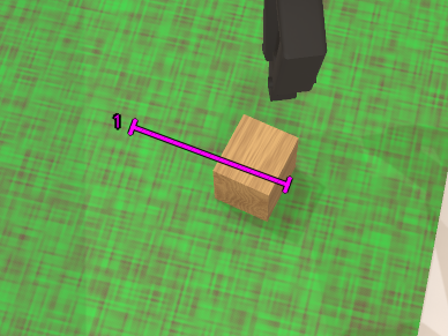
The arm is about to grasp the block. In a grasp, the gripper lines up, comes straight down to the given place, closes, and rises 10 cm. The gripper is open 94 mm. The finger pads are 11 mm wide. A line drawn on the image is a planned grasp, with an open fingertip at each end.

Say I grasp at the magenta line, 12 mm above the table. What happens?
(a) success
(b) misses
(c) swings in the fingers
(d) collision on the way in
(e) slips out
a
